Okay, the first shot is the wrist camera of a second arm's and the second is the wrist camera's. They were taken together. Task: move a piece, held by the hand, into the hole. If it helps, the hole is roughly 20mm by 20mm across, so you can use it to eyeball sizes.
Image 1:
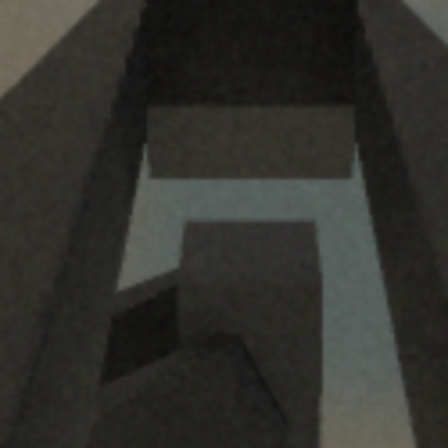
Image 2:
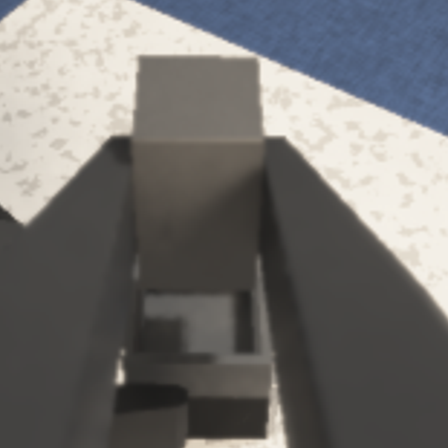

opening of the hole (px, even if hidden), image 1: [250, 141]
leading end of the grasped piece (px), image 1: [250, 250]
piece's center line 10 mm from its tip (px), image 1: [249, 317]
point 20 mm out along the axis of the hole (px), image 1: [250, 279]
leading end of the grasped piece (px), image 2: [197, 245]
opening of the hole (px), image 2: [197, 301]
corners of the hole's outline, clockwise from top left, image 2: [144, 257], [250, 258], [255, 349], [139, 348]
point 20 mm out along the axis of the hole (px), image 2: [197, 227]
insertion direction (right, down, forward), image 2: [0.00, 0.78, 0.62]
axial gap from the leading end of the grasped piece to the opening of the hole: 15.7 mm
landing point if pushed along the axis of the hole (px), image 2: [197, 302]
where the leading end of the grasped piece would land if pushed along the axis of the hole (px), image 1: [250, 141]

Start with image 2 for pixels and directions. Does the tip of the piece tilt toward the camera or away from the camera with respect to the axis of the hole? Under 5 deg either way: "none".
none

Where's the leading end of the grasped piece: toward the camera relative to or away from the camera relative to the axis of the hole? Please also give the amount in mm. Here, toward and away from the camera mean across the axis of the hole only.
toward, 0.1 mm

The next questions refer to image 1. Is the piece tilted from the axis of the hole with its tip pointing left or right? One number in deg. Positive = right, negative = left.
0
